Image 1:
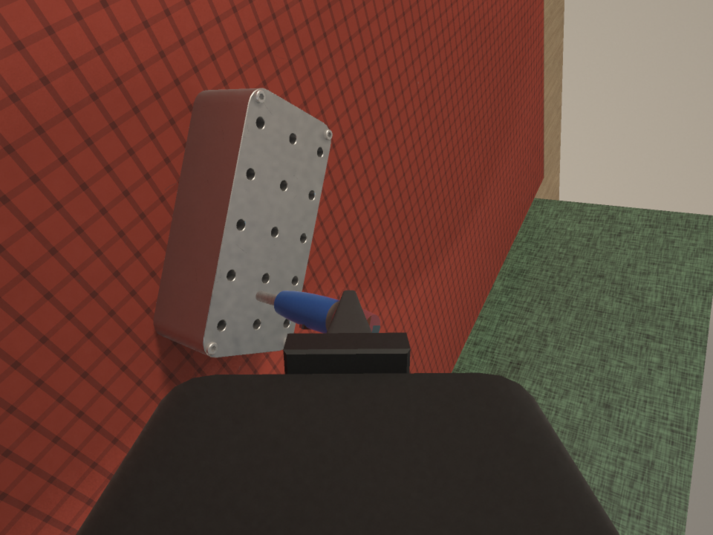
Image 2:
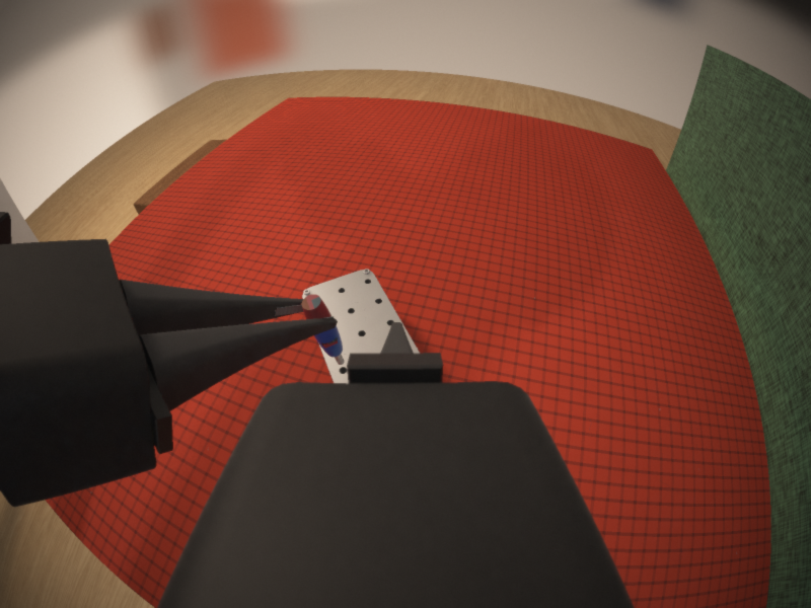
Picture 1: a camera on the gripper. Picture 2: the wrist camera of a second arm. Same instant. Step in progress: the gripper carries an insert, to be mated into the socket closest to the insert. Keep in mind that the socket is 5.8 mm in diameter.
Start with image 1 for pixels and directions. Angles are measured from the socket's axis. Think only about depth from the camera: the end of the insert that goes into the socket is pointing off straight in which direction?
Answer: Away from the camera

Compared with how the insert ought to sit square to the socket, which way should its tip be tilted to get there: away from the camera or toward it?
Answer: Toward it
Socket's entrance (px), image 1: [231, 275]
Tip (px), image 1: [259, 295]
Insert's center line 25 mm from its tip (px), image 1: [296, 306]
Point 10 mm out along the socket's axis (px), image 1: [245, 279]
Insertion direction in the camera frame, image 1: [-0.82, -0.18, 0.54]
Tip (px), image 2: [340, 361]
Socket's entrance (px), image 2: [343, 370]
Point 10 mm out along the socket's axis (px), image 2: [341, 363]
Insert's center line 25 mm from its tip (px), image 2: [331, 342]
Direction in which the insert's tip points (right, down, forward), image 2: [0.12, 0.62, 0.77]
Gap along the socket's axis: 21.3 mm
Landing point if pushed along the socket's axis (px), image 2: [345, 376]
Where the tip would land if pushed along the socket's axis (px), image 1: [228, 286]
